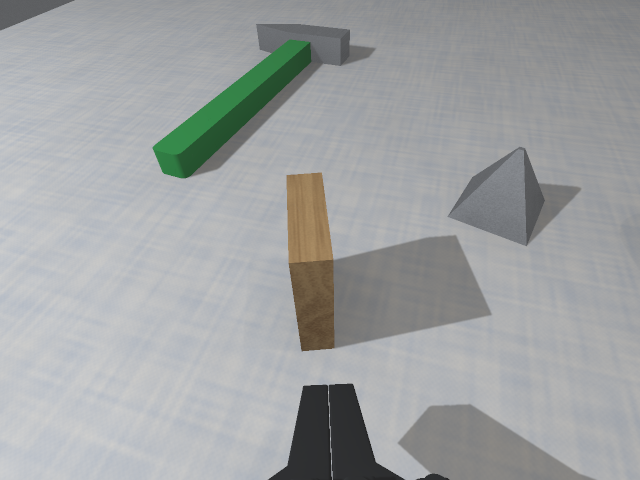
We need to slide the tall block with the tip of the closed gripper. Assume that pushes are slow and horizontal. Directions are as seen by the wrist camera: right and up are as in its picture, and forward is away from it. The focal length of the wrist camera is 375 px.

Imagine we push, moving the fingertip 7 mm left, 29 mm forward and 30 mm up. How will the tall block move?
It slides along with almost no turn.

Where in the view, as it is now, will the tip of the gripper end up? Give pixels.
[310, 300]

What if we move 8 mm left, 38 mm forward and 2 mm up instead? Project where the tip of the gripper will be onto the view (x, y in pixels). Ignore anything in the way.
[306, 363]

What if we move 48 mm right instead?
[481, 409]

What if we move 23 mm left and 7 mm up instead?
[257, 389]
